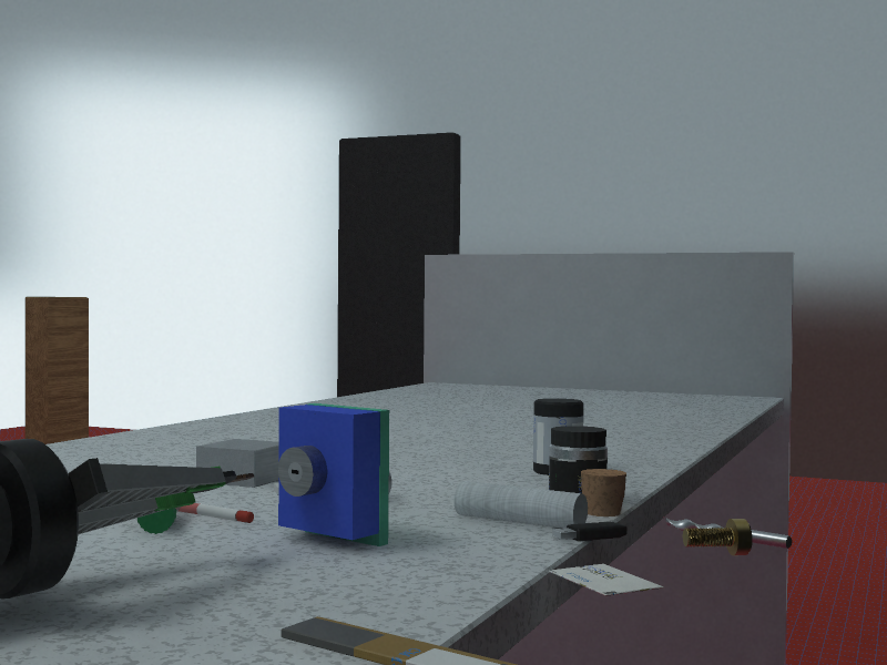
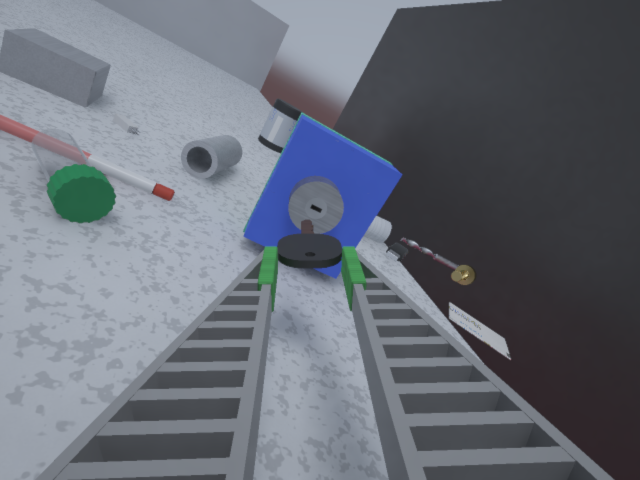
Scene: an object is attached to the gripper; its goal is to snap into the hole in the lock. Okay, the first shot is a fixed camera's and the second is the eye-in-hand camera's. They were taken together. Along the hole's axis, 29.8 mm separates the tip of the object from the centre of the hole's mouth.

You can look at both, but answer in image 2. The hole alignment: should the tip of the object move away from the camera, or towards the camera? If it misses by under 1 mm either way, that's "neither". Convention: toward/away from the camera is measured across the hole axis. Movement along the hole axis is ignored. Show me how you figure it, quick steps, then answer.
Image 2: tip at (307, 221), hole at (316, 208)
Image 1: tip at (252, 475), hole at (295, 471)
Let g be the gap along the axis, d the offset away from image 2's camera, and s the offset to the right in image 2
s ≈ -5.0 mm
In image 2 it looks 5.6 mm out along the axis: 0.33 g + 0.94 d + 0.04 s = 5.6
In image 1 it looks 25.8 mm out along the axis: 0.72 g - 0.25 d - 0.65 s = 25.8
Solving: g = 29.8 mm, d = -4.3 mm
=> away
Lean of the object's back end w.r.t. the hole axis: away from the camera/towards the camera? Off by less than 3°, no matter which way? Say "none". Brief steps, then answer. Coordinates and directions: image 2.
Tip at (307, 221)
30 mm back along its center line: (309, 248)
If it were straight, that would be at (309, 248)
The difference has a component of 0.0 px towards the camera
At about 2.24 px/mm, that's 0.0 / 2.24 = 0.0 mm
Its back end leans asin(0.0 / 30) = 0° that way
=> none
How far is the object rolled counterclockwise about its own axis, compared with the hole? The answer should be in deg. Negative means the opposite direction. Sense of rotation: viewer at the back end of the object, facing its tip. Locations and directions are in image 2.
27
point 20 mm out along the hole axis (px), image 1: (272, 475)
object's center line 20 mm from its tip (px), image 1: (227, 479)
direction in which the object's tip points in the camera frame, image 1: [0.61, -0.02, 0.79]
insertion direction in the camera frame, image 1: [0.61, -0.02, 0.79]
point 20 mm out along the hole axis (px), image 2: (317, 221)
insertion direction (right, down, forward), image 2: [-0.05, -0.40, 0.91]
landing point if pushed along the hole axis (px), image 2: (306, 202)
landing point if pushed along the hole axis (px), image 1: (288, 469)
